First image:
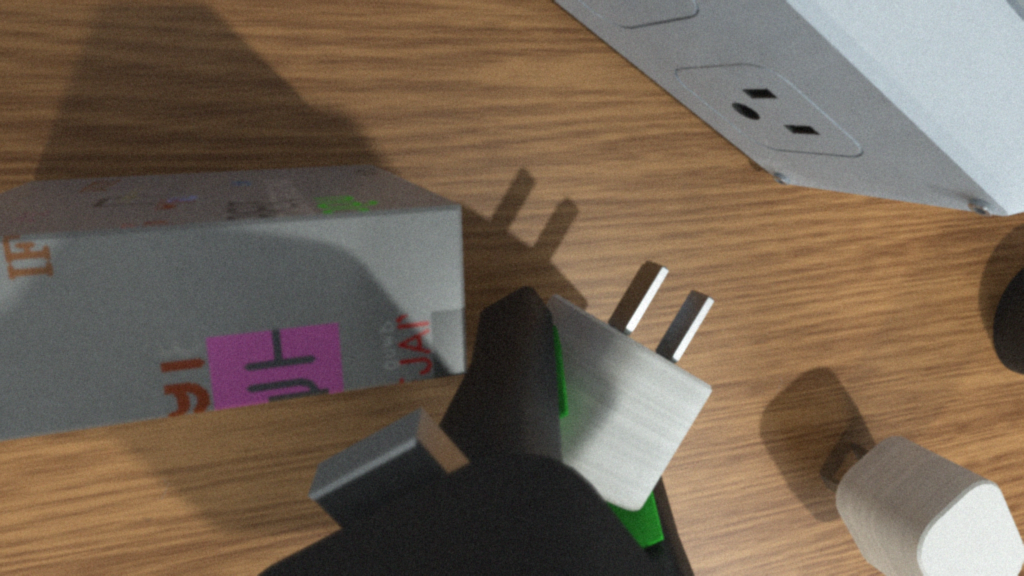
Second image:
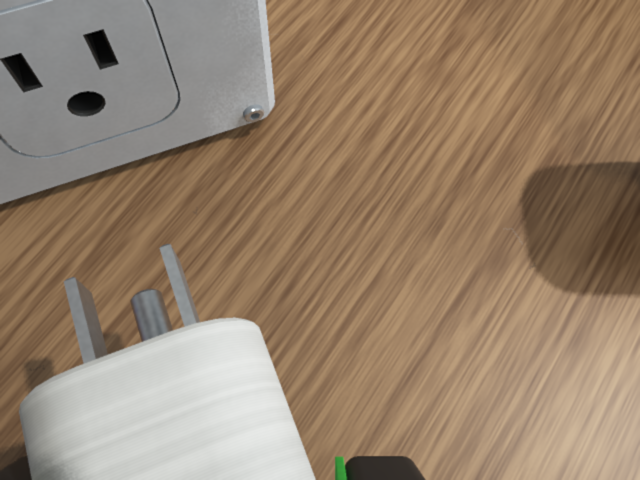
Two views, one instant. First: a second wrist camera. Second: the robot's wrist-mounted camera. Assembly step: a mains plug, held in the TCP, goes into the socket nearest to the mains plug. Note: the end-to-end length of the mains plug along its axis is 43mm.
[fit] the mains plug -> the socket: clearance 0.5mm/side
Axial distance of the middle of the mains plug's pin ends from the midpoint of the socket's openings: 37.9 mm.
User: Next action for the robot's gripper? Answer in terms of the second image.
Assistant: It's lined up and straight, so guide it straight in.
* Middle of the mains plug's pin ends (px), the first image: (667, 273)
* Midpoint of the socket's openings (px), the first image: (763, 111)
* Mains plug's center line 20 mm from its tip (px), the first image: (616, 358)
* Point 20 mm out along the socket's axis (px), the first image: (712, 197)
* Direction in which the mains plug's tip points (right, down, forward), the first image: [0.51, -0.86, -0.02]
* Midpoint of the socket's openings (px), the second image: (74, 82)
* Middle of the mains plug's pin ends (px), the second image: (134, 281)
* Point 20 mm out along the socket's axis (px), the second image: (102, 179)
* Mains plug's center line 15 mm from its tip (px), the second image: (163, 379)
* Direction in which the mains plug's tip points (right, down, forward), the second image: [-0.37, -0.85, 0.37]
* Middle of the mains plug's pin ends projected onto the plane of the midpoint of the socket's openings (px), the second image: (76, 82)
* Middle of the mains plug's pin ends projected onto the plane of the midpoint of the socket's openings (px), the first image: (764, 112)
